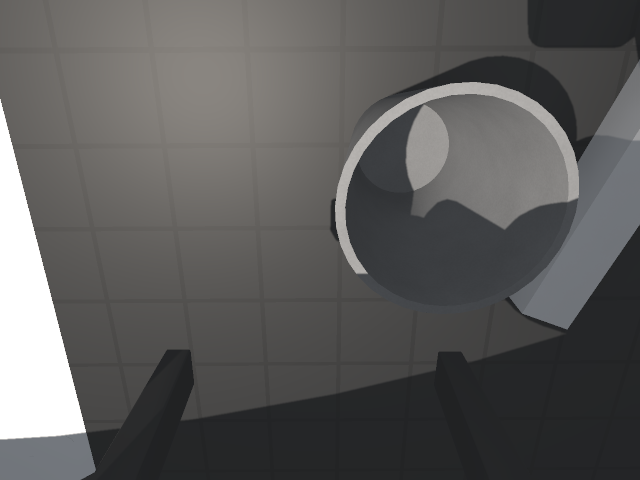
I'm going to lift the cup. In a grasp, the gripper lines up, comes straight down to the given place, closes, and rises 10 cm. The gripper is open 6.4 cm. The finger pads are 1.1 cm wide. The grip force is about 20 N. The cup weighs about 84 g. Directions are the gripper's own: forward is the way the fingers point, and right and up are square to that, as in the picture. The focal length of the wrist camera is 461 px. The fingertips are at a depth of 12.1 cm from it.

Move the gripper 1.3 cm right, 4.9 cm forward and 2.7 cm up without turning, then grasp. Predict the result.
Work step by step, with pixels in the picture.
Open fingertips: [259, 210] and [448, 212]
Their height above the table: 11.3 cm
Way in: clear.
Between the pads: nothing. They close 0.2 cm short of it.
Answer: The fingers miss it, and close on air.

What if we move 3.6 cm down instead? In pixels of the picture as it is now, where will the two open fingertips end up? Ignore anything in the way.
[203, 468] and [422, 469]

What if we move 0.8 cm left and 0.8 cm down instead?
[166, 391] and [404, 393]

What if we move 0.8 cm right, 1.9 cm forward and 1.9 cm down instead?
[237, 378] and [439, 380]

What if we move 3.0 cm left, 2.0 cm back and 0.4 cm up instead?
[31, 412] and [324, 414]

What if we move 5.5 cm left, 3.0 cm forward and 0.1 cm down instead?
[43, 310] and [243, 312]

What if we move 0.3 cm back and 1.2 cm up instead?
[185, 333] and [443, 335]

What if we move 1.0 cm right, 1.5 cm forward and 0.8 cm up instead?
[238, 311] and [461, 313]

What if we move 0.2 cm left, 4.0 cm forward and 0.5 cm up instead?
[213, 280] and [402, 282]
